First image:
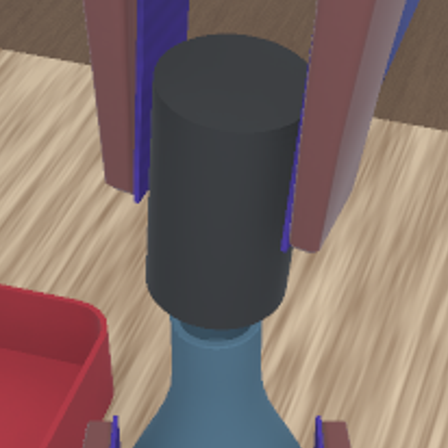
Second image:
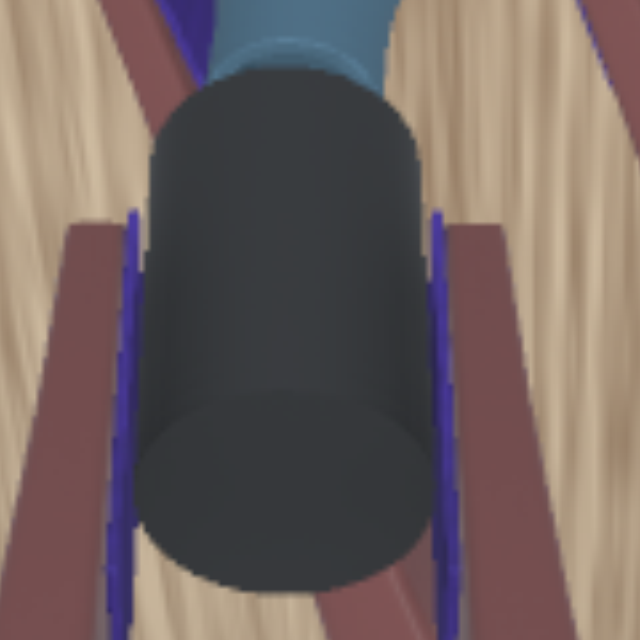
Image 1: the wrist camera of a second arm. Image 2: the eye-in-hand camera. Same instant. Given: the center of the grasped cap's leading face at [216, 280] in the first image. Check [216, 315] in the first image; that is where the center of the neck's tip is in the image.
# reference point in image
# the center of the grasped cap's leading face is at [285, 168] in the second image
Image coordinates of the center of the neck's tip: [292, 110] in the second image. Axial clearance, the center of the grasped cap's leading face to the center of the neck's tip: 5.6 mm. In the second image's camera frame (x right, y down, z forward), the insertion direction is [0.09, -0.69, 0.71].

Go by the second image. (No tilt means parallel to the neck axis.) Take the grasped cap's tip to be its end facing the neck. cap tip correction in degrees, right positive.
5
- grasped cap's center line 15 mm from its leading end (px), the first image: [226, 180]
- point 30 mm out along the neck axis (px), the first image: [215, 103]
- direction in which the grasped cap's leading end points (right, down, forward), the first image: [-0.08, 0.61, 0.79]
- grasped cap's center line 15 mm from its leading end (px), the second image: [285, 336]
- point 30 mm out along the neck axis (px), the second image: [248, 452]
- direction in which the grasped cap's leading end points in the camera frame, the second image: [0.00, -0.70, 0.72]
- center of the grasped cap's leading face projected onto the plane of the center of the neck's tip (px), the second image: [292, 110]
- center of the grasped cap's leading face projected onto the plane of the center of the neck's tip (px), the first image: [216, 315]
